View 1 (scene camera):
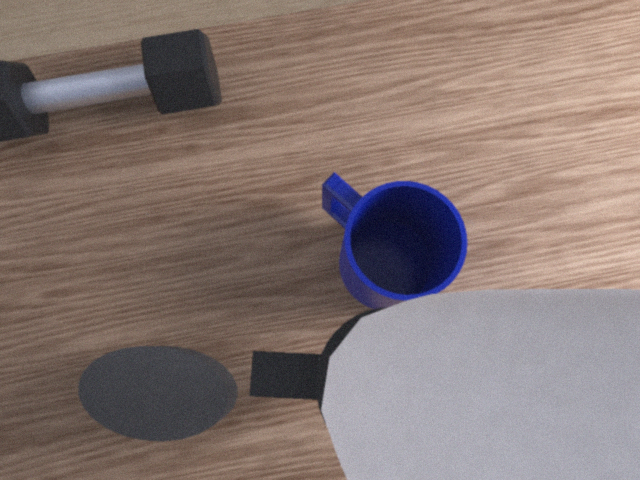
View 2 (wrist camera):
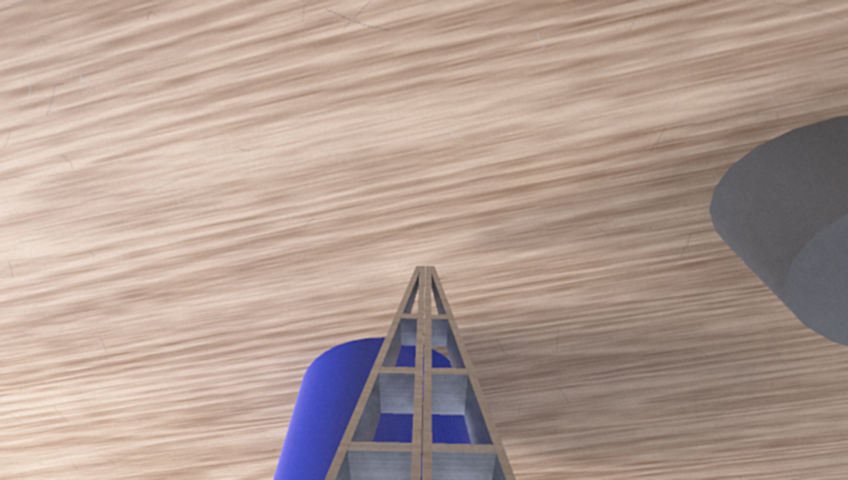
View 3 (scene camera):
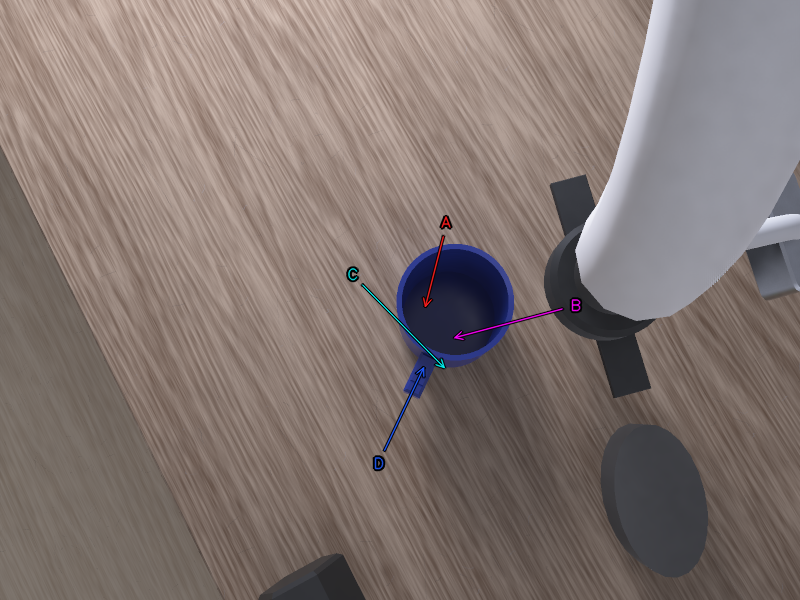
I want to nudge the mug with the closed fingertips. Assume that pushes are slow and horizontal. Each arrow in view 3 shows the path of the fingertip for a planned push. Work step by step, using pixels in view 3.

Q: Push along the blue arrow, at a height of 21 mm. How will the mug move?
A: Center of mass: (447, 319)
Path: (384, 450) to (423, 367)
Looking along the push, its line passes 1 mm left of the center of mass.
That leaves almost no lever to turn it.
Answer: It slides along with almost no turn.
